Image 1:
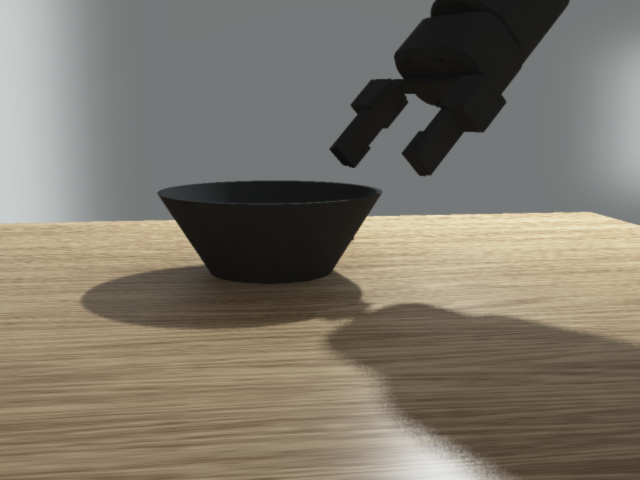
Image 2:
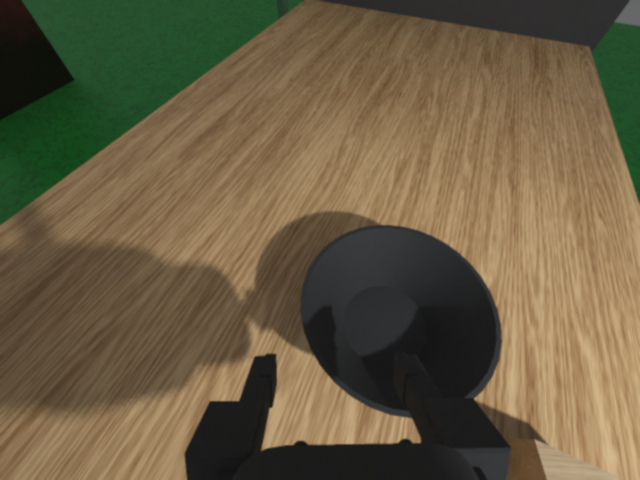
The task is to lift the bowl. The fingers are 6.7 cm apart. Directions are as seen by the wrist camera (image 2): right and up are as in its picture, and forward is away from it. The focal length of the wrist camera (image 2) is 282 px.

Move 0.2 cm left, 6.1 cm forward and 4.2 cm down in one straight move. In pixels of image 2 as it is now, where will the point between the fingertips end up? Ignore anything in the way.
(329, 386)

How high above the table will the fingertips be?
-0.1 cm

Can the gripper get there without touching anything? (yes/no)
no

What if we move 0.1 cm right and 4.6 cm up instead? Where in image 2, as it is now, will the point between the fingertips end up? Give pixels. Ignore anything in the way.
(337, 288)

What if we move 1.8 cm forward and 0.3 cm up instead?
(334, 350)

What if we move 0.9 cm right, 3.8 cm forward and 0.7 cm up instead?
(345, 333)

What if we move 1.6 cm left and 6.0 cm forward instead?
(310, 333)

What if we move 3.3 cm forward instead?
(332, 346)

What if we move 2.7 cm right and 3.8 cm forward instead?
(370, 343)

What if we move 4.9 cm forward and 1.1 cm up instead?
(332, 323)

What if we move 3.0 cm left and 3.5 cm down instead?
(283, 428)
